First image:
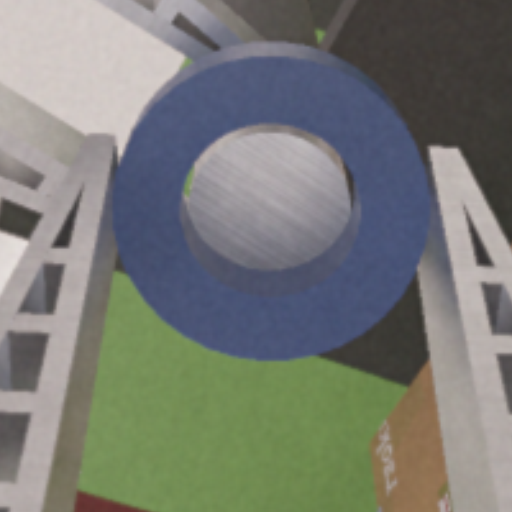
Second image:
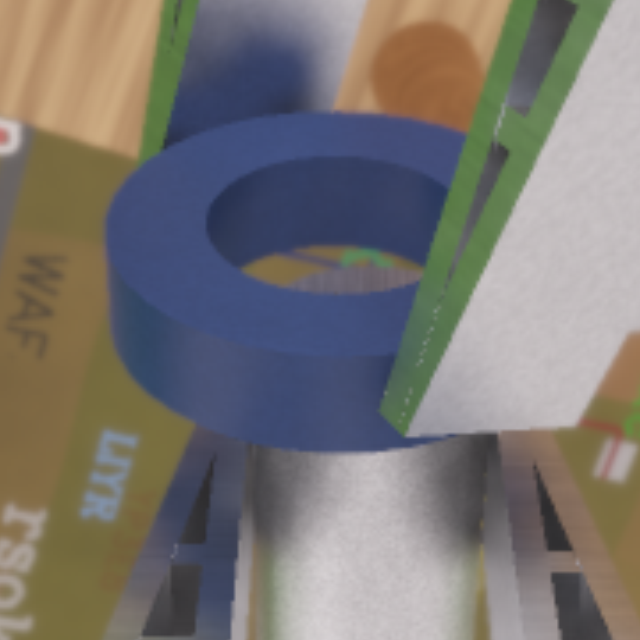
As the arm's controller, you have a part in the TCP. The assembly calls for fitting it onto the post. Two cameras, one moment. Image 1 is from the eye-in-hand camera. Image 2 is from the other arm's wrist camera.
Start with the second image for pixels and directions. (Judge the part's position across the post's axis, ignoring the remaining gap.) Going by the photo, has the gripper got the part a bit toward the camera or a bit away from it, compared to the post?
A bit toward the camera, 2 mm.
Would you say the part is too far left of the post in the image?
Yes
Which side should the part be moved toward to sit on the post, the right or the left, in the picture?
right
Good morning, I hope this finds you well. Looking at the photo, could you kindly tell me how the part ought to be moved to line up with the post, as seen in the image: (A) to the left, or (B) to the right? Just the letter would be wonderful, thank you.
B
